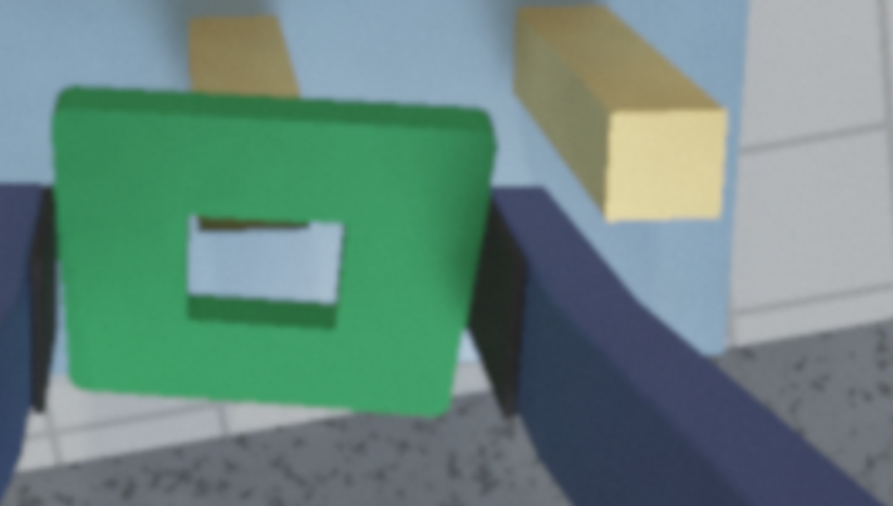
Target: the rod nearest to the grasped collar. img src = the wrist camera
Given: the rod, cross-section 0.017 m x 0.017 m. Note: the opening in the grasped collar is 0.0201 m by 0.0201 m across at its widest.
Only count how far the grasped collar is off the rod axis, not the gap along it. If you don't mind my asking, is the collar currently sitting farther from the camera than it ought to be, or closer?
farther
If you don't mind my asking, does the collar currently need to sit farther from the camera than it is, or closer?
closer
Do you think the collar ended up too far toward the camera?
No
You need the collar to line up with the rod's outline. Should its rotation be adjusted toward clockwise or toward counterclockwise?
It should be adjusted toward counterclockwise.
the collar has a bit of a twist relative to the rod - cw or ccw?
cw
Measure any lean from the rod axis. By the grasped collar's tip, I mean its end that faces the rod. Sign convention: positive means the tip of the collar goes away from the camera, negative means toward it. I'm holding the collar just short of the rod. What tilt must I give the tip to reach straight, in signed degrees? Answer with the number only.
18
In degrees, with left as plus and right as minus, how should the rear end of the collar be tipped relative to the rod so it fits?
-8°
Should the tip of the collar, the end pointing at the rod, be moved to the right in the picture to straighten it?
No
